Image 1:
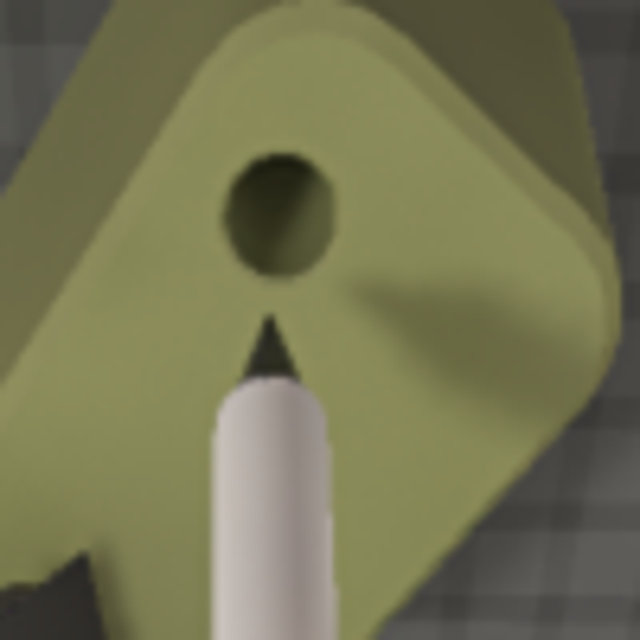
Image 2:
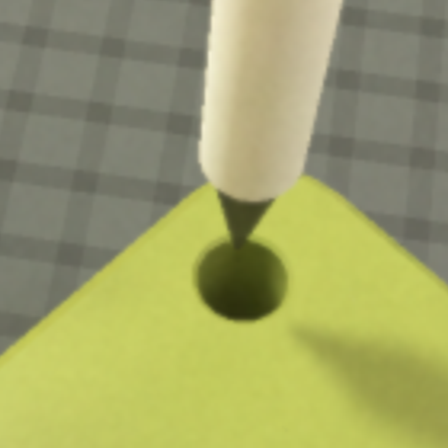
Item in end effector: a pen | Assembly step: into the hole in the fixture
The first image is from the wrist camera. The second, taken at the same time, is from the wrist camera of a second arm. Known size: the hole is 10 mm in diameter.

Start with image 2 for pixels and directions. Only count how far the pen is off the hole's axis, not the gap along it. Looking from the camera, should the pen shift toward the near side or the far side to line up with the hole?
Far side

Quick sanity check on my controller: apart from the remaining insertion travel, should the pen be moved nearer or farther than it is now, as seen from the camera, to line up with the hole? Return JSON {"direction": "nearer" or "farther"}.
{"direction": "farther"}

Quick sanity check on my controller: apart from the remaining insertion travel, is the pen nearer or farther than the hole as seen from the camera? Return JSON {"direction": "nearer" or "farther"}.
{"direction": "nearer"}

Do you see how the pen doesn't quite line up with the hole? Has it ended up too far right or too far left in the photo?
It's ended up too far left.

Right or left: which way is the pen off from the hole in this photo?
It's off to the left.

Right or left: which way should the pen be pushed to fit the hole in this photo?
It should be pushed to the right.
